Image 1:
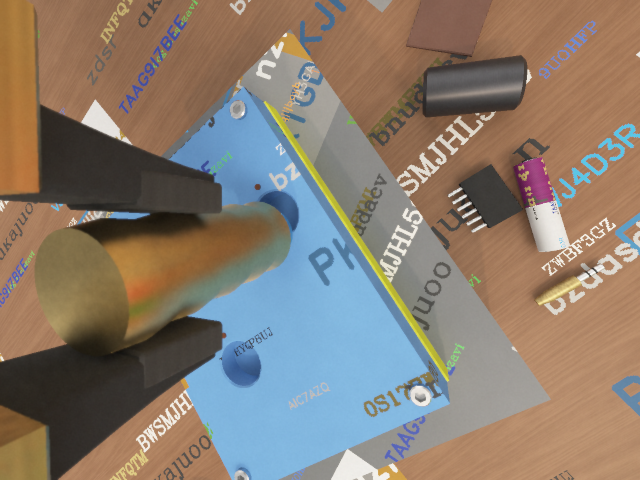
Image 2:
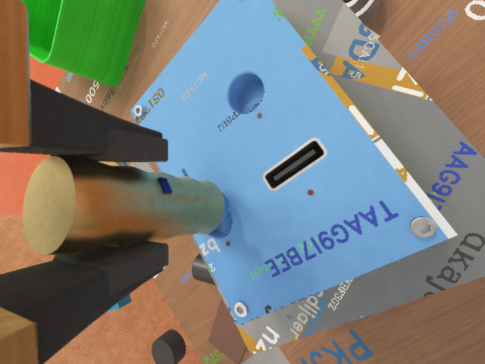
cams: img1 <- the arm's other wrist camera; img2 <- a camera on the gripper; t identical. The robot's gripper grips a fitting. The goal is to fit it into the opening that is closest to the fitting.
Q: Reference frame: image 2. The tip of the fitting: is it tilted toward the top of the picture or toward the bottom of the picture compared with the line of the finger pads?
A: Down
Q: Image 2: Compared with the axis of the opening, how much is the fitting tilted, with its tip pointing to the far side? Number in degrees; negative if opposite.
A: 3
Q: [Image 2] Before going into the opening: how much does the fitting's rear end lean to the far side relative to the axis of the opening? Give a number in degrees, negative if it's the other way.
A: -3
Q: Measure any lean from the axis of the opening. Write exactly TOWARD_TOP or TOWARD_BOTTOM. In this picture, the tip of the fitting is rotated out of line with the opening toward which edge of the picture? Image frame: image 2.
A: TOWARD_BOTTOM
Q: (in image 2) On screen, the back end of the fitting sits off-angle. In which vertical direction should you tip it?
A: Down
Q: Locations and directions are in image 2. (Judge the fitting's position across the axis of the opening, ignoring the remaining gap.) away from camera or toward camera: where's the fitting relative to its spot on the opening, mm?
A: toward camera, 2 mm
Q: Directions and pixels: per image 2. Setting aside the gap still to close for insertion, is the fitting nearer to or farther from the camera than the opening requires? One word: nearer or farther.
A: nearer
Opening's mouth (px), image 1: (275, 215)
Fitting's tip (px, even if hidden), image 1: (271, 232)
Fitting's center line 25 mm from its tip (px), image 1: (222, 248)
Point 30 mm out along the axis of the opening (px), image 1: (215, 210)
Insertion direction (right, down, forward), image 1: [0.32, -0.04, 0.95]
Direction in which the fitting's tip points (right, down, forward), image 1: [0.33, -0.17, 0.93]
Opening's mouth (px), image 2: (215, 219)
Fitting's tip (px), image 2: (213, 207)
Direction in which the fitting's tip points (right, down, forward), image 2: [0.45, 0.10, 0.89]
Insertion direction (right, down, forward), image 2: [0.46, -0.03, 0.89]
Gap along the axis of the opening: 2 mm
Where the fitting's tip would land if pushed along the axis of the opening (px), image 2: (216, 206)
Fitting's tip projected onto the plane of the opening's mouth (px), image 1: (274, 232)
